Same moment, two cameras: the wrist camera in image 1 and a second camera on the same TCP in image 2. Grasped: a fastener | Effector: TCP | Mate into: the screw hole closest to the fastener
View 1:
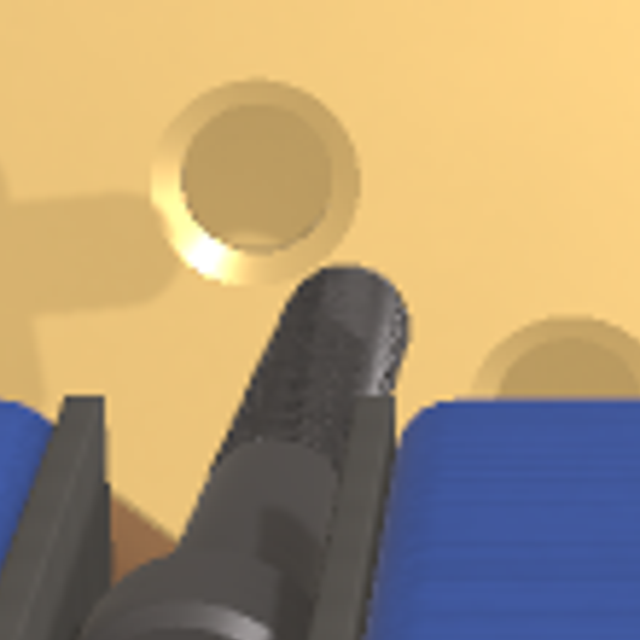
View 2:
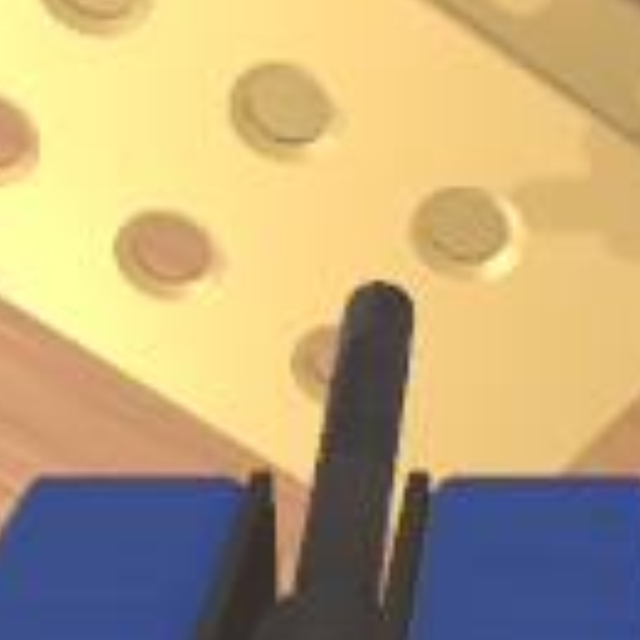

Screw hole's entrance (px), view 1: [255, 182]
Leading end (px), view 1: [347, 323]
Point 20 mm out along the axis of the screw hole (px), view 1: [215, 306]
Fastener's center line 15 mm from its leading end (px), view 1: [292, 463]
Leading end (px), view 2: [380, 309]
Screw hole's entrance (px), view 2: [467, 234]
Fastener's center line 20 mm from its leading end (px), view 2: [351, 494]
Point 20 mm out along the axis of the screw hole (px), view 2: [432, 400]
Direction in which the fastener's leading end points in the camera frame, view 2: [-0.02, -0.42, 0.91]
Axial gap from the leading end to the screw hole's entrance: 13 mm
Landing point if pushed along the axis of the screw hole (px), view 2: [408, 205]
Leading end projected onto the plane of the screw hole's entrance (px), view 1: [361, 239]
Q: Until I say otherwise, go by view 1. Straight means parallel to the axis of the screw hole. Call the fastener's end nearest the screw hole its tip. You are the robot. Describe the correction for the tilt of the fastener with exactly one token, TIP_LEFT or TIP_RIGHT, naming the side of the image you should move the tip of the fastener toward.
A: TIP_LEFT
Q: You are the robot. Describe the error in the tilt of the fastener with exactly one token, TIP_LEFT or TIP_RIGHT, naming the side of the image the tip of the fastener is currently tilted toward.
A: TIP_RIGHT
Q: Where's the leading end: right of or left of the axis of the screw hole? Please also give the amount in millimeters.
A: 4 mm right
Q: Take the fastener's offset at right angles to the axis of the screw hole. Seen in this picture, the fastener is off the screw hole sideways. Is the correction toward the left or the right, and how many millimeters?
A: Toward the left, 4 mm
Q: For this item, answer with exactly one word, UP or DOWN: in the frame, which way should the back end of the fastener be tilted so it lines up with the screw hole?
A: UP
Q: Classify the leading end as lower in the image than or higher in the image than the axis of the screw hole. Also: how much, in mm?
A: 2 mm lower
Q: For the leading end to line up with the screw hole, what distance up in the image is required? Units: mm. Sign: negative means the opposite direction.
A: 2
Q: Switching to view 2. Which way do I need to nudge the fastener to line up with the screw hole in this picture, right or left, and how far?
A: Right, 5 mm
